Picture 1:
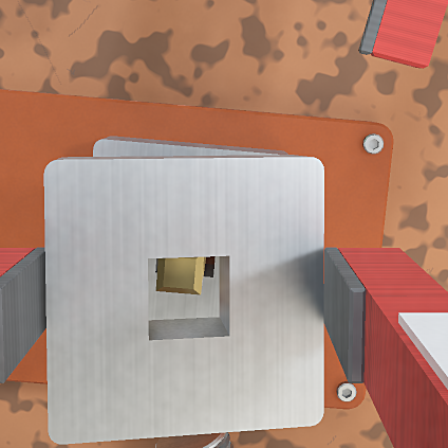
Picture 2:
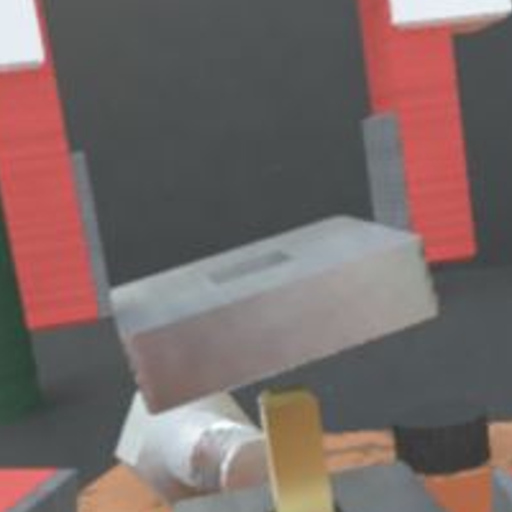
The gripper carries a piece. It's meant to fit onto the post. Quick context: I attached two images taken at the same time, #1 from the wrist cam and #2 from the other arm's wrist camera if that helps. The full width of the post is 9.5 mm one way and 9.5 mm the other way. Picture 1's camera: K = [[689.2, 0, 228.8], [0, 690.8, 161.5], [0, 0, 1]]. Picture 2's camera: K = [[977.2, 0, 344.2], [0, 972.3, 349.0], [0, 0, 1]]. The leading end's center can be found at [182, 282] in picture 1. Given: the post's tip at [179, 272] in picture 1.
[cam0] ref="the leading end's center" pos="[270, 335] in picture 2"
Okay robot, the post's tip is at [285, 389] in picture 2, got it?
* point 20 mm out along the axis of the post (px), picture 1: [171, 302]
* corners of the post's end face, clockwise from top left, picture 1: [165, 256], [196, 259], [193, 289], [162, 286]
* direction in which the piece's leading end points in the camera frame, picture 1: [-0.16, -0.04, 0.99]
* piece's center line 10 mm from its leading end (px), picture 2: [253, 282]
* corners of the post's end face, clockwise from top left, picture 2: [266, 389], [300, 383], [305, 390], [269, 396]
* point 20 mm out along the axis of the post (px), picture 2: [268, 280]
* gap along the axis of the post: 0.010 m
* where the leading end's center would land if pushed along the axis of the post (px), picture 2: [279, 392]
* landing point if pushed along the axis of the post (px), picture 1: [186, 268]
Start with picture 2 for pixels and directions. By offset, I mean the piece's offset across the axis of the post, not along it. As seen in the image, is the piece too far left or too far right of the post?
Too far left
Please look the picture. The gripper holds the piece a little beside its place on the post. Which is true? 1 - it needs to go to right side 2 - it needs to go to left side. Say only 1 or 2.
1
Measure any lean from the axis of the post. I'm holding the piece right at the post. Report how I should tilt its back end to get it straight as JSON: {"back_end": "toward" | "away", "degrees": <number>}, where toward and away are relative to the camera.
{"back_end": "away", "degrees": 5}
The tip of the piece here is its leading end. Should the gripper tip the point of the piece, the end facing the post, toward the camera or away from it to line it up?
Toward the camera
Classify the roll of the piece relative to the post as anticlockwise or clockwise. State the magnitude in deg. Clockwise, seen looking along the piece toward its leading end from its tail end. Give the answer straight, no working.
5° anticlockwise
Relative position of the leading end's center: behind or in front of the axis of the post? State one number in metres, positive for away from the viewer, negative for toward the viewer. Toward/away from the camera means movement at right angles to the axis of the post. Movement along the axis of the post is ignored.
-0.001
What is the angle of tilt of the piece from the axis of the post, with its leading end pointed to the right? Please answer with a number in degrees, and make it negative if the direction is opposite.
8
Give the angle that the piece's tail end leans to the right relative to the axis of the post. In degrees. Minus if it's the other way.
-8
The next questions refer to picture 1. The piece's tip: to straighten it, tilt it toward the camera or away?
Toward, by 5°.
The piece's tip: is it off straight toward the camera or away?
Away, by 5°.
